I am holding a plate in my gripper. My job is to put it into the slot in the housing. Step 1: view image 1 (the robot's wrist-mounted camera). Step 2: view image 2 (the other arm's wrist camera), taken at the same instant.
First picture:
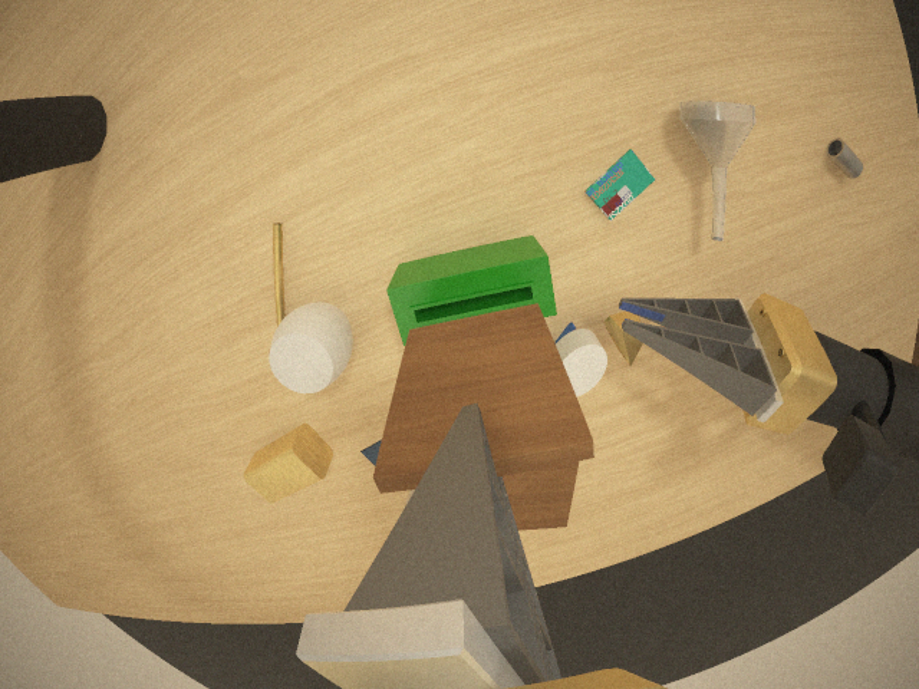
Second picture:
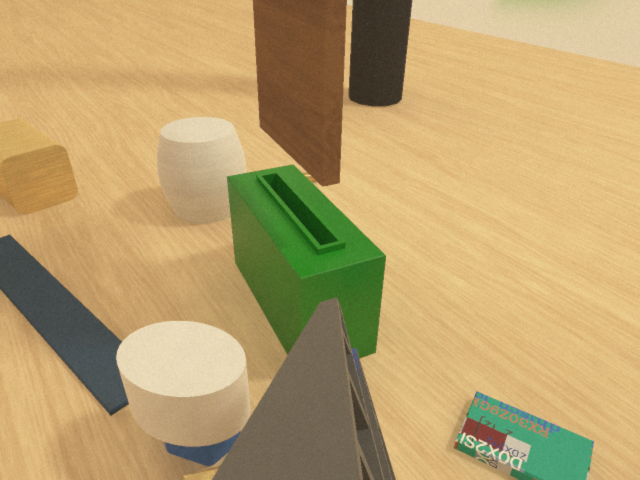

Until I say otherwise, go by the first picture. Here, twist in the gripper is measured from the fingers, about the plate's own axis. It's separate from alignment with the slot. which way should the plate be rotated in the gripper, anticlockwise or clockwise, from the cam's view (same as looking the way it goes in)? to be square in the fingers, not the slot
anticlockwise
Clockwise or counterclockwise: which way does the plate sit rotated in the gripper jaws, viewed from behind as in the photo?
Clockwise
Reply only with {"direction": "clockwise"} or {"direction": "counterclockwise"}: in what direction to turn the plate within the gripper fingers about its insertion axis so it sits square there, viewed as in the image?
{"direction": "counterclockwise"}
